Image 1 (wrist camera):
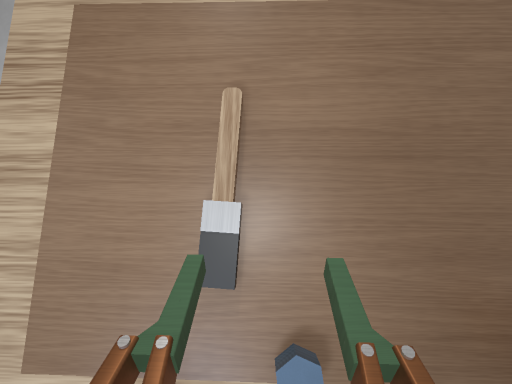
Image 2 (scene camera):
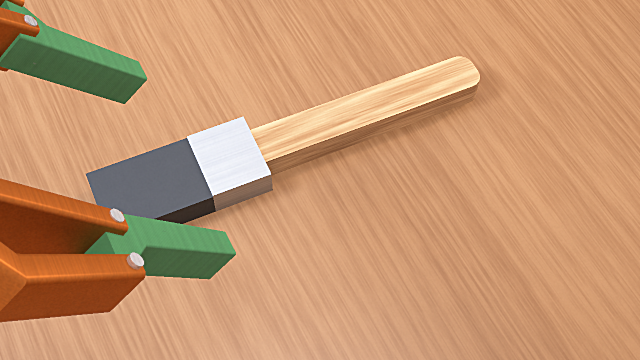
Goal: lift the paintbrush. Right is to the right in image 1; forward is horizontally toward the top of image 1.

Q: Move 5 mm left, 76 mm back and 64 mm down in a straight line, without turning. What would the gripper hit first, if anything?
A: The hexagonal block
